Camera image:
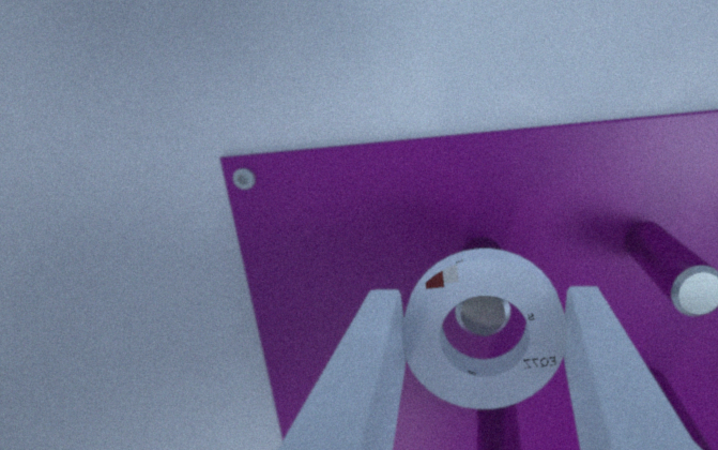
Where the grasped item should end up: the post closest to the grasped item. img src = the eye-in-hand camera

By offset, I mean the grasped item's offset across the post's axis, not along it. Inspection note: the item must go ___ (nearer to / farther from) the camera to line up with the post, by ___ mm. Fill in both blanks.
Nearer to, 0.9 mm
